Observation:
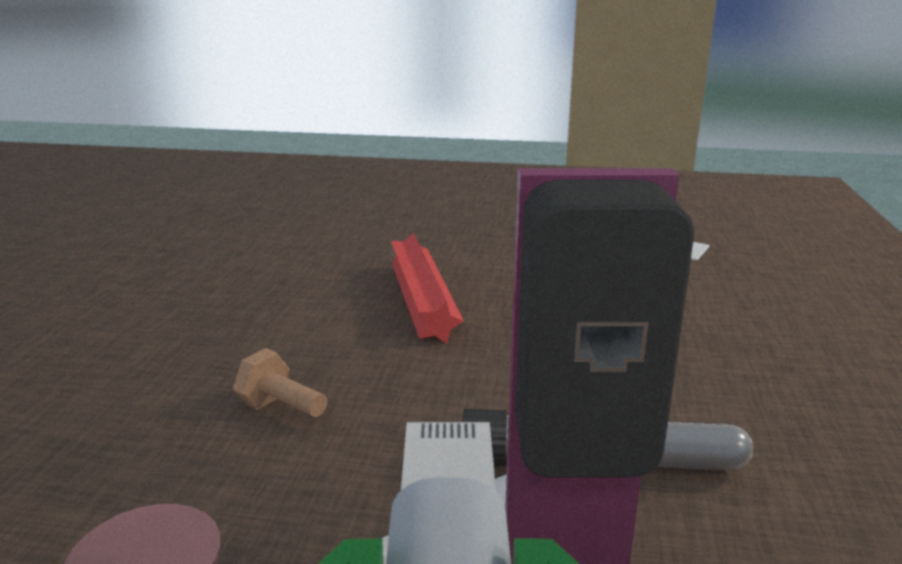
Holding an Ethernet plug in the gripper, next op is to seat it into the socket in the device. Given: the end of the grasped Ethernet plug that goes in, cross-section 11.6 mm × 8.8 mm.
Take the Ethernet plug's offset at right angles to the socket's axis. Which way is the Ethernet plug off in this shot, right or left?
It's off to the left.
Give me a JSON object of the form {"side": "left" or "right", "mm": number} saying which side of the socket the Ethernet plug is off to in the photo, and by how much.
{"side": "left", "mm": 29.7}
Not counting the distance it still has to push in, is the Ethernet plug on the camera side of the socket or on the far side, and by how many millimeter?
On the camera side, 13.5 mm.
